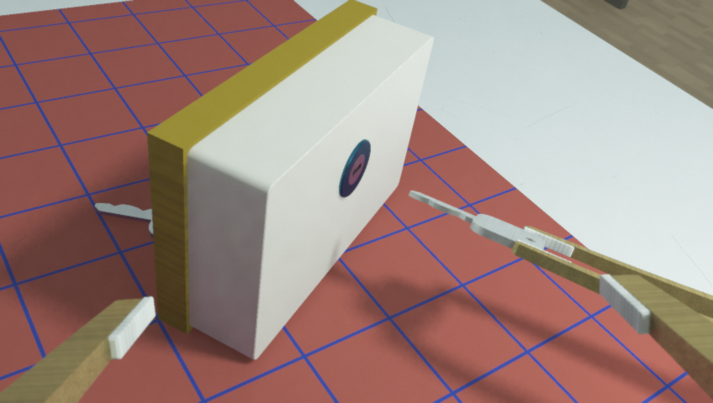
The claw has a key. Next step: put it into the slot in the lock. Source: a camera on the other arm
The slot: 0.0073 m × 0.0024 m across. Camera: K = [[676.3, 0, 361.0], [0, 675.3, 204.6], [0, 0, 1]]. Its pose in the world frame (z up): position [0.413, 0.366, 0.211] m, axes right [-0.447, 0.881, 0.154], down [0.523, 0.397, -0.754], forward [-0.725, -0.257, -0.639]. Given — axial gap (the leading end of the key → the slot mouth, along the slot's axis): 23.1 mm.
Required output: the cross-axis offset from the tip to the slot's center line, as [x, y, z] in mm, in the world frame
[0.0, 0.0, 0.1]
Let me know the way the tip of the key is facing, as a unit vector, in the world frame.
[0.01, -1.00, 0.00]
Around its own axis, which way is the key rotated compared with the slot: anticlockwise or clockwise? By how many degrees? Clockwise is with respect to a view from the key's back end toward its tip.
Clockwise, 27.3 deg
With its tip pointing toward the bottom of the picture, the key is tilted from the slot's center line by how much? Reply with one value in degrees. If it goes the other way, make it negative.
0.5
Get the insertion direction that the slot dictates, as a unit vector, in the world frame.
[0.00, -1.00, 0.00]
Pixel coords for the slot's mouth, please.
x=356, y=169
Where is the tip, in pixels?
x=410, y=192
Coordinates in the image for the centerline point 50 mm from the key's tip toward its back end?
x=534, y=246
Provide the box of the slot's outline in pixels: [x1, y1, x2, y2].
[352, 162, 361, 176]
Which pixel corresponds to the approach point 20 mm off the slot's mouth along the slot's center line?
x=402, y=189
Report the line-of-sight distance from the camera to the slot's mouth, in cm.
26.4 cm
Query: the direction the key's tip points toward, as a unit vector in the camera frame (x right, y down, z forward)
[-0.89, -0.39, 0.25]
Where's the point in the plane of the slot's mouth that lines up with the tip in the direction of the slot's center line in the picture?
x=356, y=169
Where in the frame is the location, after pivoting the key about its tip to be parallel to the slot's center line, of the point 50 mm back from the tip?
x=534, y=247
